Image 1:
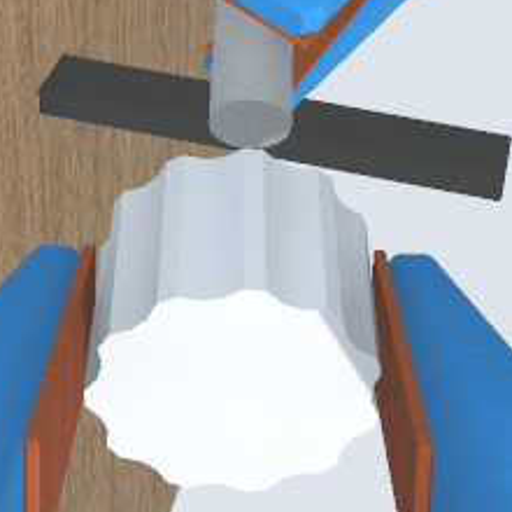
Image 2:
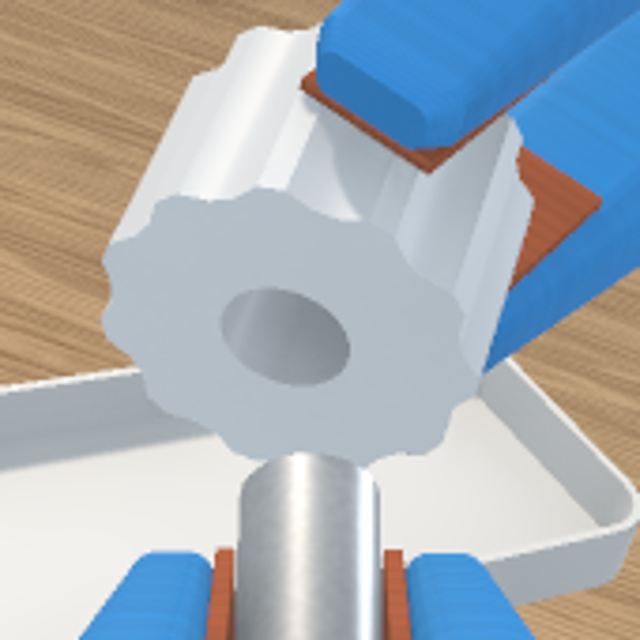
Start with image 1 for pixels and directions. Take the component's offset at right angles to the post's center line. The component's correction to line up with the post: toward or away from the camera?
Toward

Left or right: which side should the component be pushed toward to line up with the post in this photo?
right

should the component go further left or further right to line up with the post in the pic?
further right

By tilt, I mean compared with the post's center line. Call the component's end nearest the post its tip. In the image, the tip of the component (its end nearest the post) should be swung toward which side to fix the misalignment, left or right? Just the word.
right

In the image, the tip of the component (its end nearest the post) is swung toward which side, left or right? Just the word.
left

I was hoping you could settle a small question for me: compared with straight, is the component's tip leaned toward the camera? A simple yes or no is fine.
No

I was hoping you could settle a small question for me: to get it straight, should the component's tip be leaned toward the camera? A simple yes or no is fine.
Yes
